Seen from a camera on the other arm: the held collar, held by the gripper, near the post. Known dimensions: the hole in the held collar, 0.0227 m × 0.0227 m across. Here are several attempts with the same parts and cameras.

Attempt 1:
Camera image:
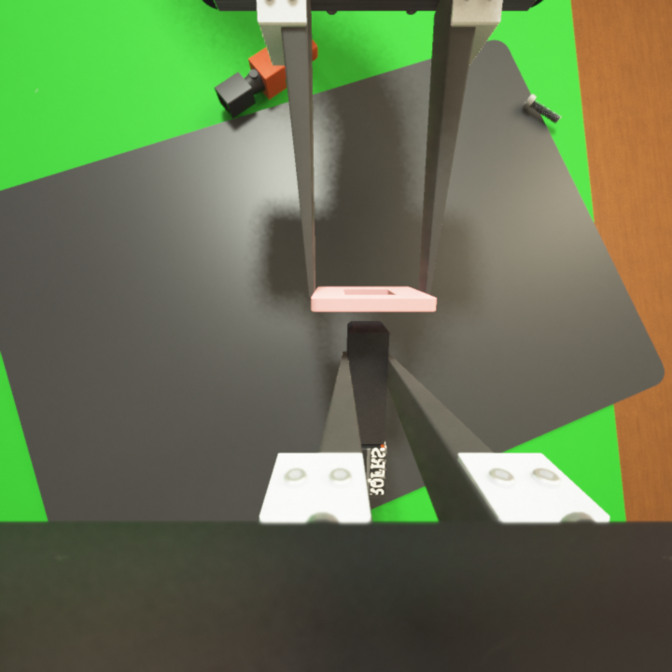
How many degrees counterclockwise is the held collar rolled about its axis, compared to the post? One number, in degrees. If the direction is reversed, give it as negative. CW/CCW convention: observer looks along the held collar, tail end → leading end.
0

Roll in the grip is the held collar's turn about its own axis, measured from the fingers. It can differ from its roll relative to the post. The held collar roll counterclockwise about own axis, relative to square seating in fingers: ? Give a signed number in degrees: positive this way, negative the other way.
0

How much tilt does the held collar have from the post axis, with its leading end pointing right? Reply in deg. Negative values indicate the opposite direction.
0

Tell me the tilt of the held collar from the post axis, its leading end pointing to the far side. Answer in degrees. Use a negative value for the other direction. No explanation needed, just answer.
0

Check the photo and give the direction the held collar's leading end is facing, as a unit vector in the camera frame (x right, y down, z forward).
[0.00, 0.97, 0.25]

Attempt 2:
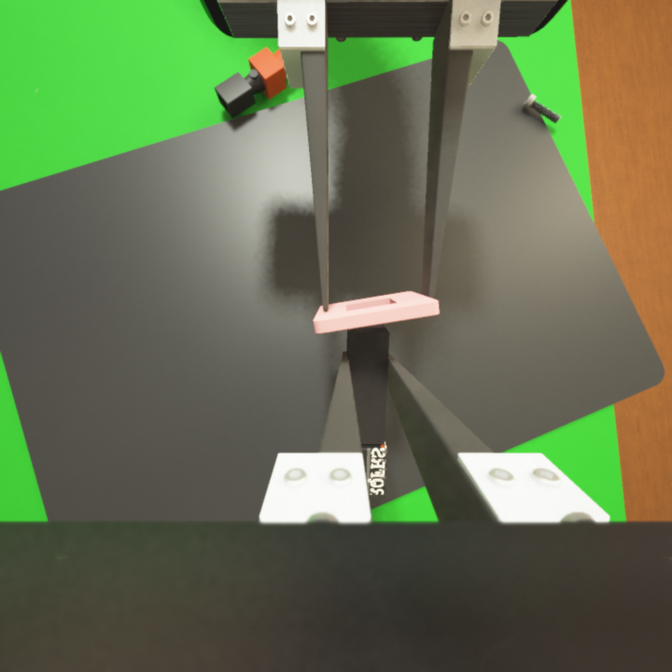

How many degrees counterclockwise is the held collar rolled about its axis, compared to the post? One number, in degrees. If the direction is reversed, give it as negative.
-1

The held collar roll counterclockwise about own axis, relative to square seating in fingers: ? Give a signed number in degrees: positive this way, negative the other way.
0

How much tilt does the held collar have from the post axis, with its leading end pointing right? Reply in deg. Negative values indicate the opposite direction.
10

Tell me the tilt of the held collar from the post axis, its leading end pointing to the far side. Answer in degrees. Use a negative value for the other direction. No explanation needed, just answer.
-1

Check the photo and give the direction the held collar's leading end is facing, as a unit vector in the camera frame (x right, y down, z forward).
[0.16, 0.96, 0.22]

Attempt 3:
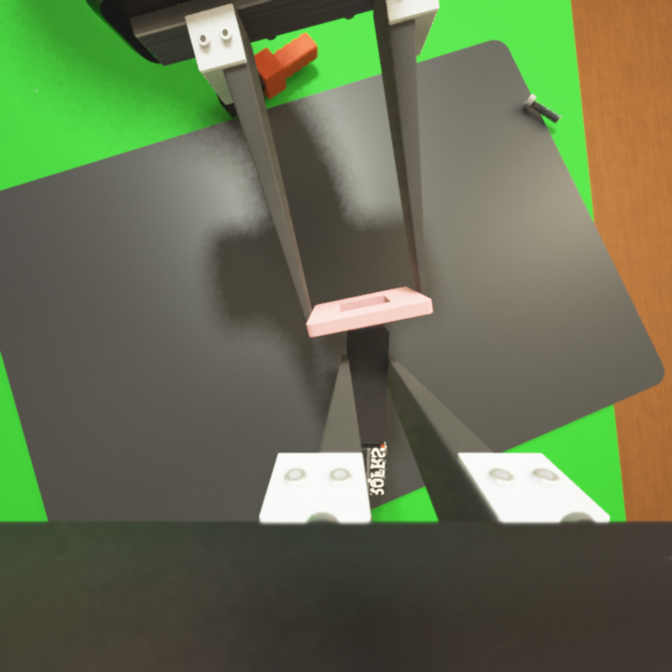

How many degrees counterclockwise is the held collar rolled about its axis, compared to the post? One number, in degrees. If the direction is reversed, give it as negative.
-1

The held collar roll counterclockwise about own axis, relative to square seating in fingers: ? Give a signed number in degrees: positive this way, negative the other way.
0

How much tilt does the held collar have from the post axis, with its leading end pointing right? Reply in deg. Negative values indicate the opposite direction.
12

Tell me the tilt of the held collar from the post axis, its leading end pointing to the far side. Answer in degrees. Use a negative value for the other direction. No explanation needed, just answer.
2

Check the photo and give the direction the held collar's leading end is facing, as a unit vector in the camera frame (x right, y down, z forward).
[0.20, 0.95, 0.25]
